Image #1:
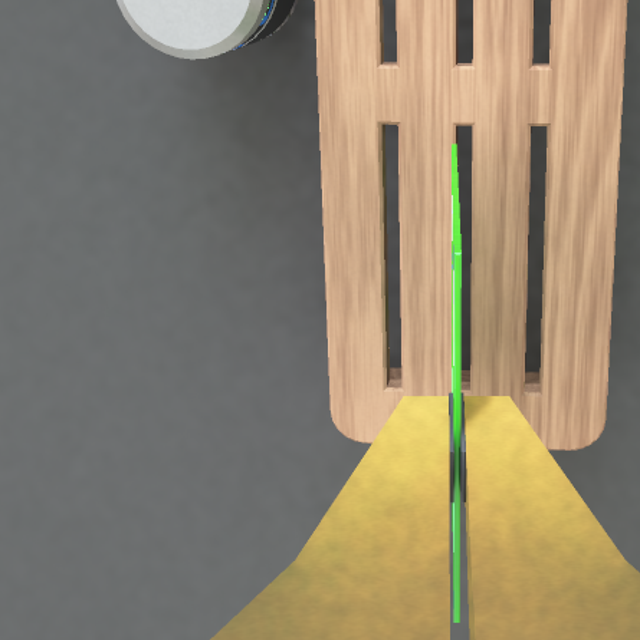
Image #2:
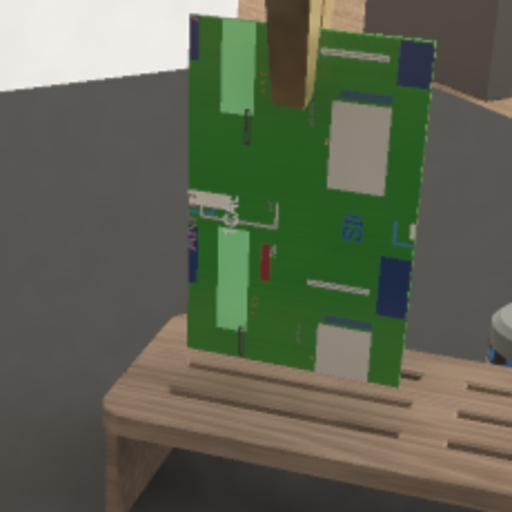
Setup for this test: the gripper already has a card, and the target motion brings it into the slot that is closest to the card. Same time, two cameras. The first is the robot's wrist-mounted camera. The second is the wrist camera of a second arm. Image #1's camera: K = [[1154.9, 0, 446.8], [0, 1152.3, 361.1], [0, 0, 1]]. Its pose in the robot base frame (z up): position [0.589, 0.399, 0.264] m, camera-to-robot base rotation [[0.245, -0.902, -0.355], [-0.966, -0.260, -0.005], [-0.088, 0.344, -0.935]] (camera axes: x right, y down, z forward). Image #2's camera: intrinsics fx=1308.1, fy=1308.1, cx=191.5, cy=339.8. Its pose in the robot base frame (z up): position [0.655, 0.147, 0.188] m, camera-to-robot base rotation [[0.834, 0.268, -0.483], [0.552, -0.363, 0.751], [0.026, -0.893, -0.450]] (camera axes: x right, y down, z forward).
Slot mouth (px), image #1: [463, 264]
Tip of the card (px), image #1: [453, 277]
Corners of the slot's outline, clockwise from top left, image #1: [455, 125], [472, 126], [470, 391], [455, 390]
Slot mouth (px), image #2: [295, 383]
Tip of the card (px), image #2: [291, 367]
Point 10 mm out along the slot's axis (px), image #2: [298, 346]
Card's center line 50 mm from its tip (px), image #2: [301, 181]
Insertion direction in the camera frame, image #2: [-0.03, 0.89, 0.45]
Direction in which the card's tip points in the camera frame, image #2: [-0.01, 0.85, 0.53]
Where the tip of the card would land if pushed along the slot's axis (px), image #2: [290, 378]
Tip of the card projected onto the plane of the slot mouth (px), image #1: [455, 272]

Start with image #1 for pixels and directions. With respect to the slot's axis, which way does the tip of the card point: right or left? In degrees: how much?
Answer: Left, 4.7 degrees

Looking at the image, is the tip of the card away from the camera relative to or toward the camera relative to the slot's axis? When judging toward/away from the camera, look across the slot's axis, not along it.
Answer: Away

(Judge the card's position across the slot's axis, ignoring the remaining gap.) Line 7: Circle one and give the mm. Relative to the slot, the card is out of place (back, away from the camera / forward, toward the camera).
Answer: Back, away from the camera, 2.3 mm

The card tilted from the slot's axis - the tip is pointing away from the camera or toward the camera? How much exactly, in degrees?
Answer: Away, 1.9 degrees

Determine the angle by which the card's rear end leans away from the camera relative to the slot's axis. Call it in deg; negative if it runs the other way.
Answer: -1.9

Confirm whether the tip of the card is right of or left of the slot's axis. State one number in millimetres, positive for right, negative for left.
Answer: -1.1

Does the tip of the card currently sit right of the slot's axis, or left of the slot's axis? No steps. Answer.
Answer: Left
